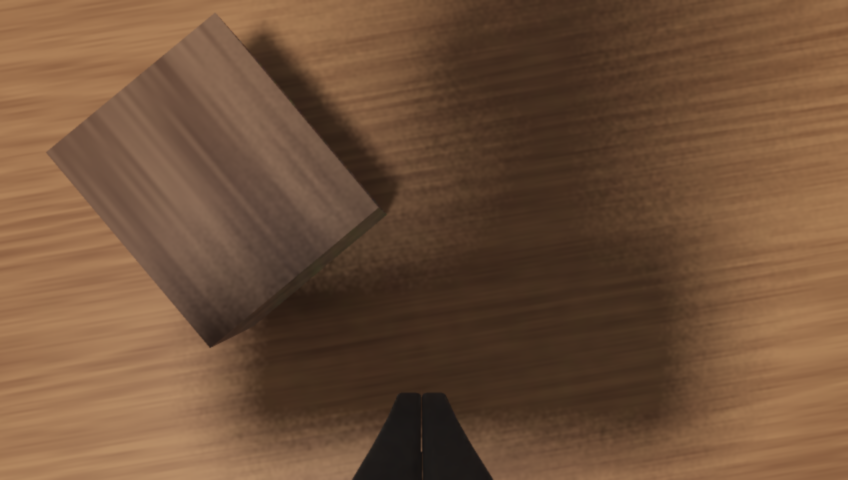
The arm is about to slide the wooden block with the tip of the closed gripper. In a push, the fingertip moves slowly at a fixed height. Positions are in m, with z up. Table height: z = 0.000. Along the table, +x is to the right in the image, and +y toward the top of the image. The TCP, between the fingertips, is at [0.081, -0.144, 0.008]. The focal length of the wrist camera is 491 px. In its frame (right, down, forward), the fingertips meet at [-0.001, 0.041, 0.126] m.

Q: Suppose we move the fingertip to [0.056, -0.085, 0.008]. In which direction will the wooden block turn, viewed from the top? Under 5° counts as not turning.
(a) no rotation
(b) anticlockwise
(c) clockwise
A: b

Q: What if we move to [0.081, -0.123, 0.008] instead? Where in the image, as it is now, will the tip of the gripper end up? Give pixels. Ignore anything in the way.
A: [421, 321]
